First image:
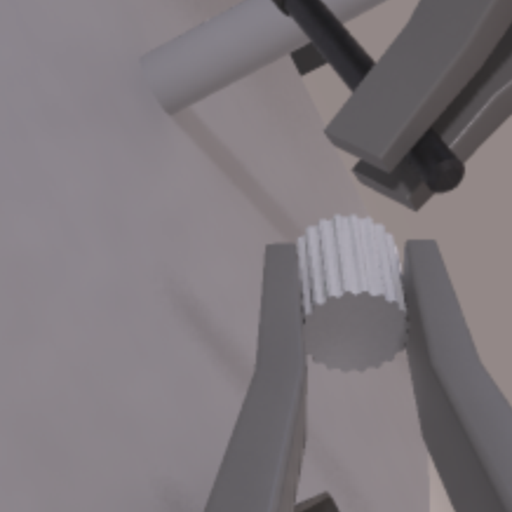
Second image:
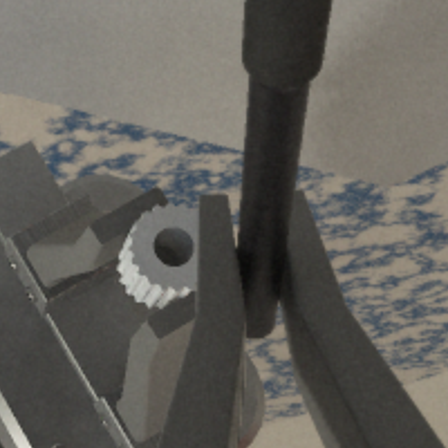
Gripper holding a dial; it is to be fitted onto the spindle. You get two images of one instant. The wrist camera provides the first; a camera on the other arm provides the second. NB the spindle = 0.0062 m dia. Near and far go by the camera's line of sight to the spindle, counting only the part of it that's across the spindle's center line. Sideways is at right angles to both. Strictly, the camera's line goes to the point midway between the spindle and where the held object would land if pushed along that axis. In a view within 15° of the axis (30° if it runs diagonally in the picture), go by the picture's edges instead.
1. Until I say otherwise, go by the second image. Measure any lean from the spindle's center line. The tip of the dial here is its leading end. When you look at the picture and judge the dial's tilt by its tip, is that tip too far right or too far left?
The tip is too far right.
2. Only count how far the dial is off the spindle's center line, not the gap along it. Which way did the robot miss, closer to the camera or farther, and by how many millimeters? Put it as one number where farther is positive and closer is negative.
+17.1 mm
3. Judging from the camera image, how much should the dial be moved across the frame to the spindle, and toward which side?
12.2 mm toward the right
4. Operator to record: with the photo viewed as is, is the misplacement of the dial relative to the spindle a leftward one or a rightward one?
Leftward
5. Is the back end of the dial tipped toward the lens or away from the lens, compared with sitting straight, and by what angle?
Away from the lens, 14.8°
